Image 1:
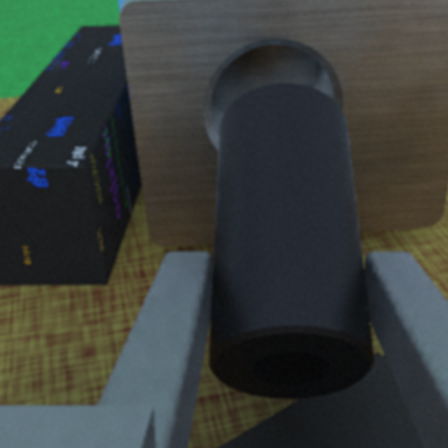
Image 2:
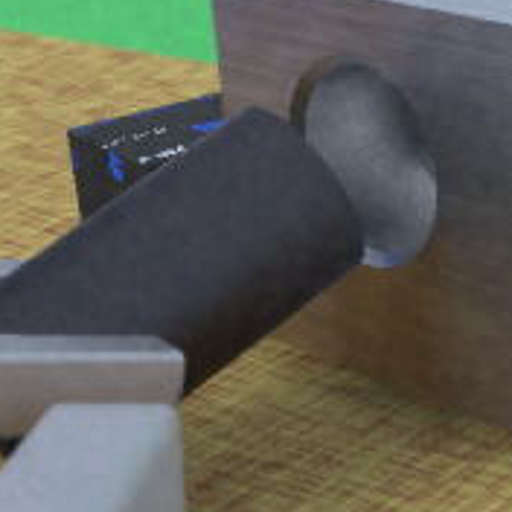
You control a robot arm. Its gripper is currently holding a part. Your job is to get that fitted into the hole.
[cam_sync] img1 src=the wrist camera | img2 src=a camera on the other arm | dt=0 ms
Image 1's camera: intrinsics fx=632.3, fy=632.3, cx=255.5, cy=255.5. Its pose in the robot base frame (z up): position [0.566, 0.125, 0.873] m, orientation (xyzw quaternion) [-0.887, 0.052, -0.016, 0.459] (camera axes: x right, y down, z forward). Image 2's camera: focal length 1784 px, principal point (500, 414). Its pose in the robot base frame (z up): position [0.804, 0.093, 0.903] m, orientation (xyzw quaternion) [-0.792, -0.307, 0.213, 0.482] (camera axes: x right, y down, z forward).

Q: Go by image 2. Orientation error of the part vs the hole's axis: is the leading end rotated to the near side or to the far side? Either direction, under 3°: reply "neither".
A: near side

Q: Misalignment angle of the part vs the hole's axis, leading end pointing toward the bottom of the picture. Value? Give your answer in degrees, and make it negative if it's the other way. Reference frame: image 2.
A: -16

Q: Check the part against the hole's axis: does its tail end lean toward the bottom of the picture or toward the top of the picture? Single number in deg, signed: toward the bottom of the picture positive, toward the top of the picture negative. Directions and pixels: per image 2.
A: 16

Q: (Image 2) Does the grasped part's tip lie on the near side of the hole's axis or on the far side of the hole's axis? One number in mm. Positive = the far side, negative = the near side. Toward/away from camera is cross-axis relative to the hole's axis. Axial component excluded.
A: -0.3

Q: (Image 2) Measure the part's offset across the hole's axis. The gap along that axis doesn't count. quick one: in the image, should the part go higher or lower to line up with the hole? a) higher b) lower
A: a

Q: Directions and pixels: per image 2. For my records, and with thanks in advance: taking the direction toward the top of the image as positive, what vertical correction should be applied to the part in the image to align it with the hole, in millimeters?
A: +0.7 mm
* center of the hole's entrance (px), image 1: (273, 110)
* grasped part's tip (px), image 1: (283, 133)
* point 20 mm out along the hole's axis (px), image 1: (284, 143)
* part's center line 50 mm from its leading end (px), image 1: (289, 313)
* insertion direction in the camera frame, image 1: [-0.11, -0.57, 0.81]
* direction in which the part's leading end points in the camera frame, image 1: [0.00, -0.82, 0.57]
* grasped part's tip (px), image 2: (300, 188)
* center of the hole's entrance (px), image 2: (359, 162)
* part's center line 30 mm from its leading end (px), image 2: (155, 294)
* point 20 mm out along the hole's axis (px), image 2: (267, 195)
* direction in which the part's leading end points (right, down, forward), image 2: [0.71, -0.60, 0.37]
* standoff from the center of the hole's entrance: 13.6 mm
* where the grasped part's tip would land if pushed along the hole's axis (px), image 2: (362, 166)
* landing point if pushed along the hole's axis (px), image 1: (275, 112)
